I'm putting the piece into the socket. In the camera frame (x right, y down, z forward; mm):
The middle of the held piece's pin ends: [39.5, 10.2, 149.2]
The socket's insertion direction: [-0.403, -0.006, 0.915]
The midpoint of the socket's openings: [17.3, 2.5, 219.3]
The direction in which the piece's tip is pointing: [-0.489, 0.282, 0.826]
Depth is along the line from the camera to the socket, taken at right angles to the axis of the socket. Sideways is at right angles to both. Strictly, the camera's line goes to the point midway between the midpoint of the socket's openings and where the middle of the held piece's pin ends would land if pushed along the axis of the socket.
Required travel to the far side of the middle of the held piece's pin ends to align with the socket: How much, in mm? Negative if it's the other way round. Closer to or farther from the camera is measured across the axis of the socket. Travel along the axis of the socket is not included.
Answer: 7

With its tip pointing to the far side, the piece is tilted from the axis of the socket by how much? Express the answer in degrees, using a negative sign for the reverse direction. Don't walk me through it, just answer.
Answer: -6

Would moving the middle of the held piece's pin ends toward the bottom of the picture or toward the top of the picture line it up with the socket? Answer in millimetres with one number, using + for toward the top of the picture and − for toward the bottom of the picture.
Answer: 8

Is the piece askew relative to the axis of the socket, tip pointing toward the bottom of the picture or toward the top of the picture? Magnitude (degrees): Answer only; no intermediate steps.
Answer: down, 17°
